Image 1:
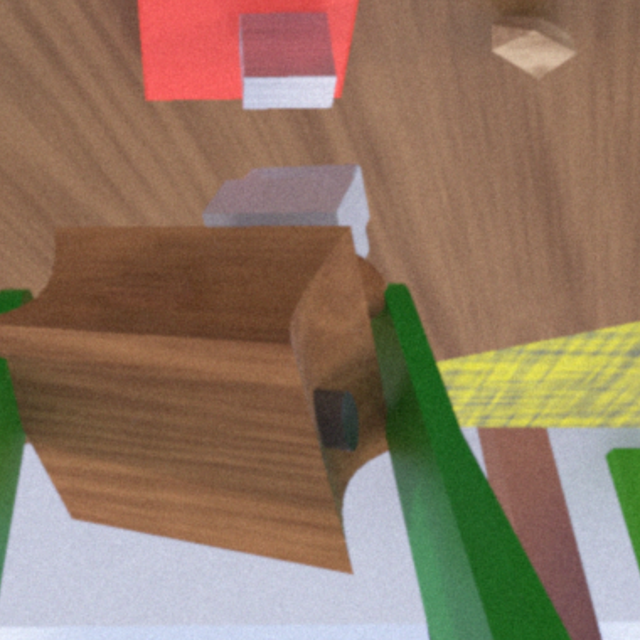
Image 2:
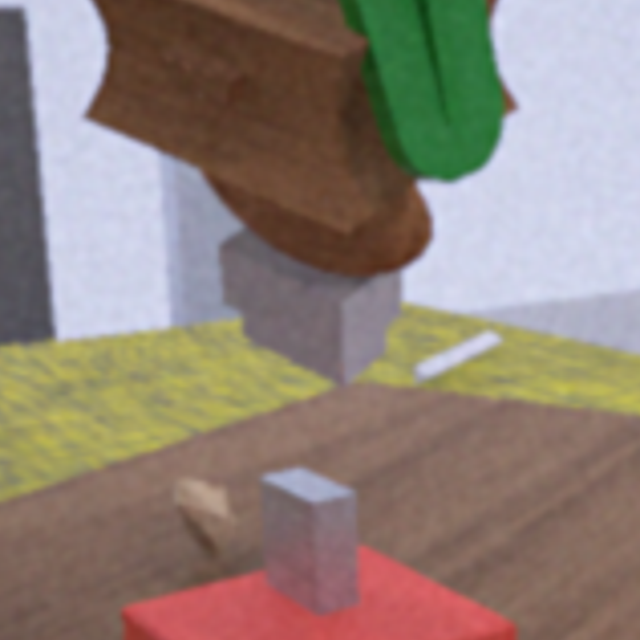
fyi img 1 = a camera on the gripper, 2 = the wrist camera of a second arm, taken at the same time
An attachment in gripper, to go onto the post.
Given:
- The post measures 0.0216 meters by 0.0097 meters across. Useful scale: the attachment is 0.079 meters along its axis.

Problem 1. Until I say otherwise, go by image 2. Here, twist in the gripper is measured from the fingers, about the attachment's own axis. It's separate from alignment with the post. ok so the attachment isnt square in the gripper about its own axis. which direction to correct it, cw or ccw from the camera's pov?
cw
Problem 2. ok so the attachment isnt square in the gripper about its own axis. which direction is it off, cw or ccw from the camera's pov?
ccw
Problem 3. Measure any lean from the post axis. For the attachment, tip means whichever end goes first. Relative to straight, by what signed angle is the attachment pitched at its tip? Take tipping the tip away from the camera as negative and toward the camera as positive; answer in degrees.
-28°
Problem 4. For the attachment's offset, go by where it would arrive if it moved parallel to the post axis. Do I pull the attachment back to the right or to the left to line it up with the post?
left
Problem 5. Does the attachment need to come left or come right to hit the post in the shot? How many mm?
Left, 2.7 mm
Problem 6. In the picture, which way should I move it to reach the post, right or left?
left
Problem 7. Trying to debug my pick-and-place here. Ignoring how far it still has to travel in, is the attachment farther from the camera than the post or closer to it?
Farther
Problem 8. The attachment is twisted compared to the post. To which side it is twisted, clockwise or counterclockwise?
Counterclockwise
